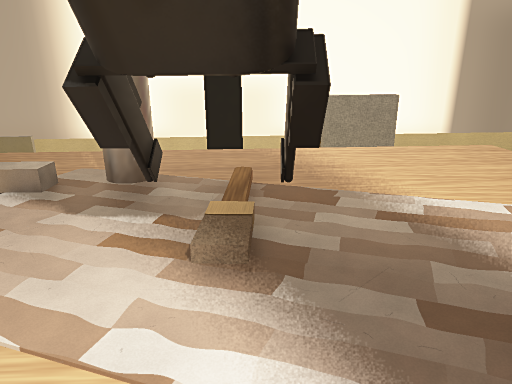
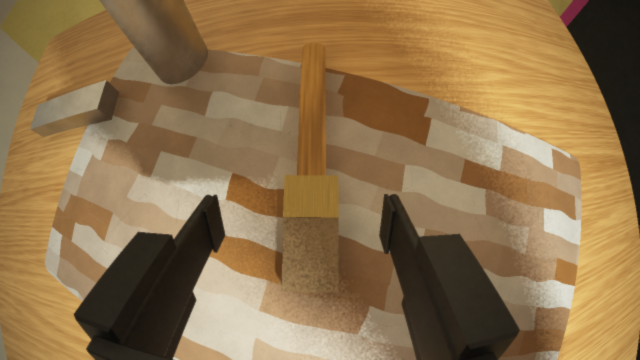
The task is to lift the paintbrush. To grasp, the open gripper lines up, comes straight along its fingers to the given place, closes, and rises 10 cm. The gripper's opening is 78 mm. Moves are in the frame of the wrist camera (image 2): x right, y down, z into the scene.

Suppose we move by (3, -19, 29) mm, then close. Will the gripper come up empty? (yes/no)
yes

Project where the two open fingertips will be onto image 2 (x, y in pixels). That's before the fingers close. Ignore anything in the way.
(242, 176) and (375, 176)

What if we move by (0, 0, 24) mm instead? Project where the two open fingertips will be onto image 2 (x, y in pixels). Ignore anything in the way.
(236, 210) and (371, 210)

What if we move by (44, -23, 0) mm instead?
(309, 168) and (461, 168)

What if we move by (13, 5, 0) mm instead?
(247, 226) and (406, 225)
